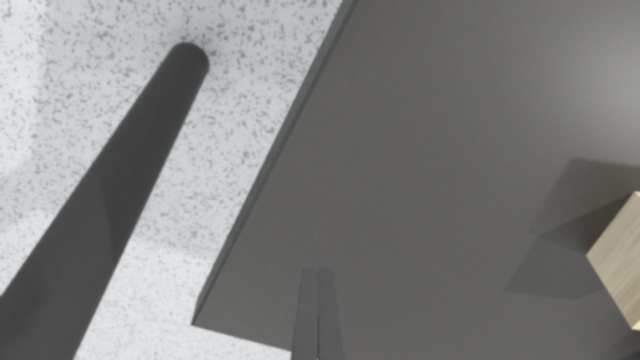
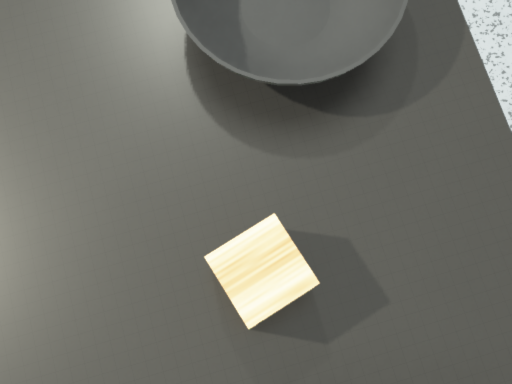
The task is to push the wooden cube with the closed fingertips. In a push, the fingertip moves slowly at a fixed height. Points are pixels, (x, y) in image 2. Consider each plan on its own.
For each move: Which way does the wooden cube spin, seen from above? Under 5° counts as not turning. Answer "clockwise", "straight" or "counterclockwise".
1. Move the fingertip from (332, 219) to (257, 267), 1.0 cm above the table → counterclockwise
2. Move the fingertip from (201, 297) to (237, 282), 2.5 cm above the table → straight
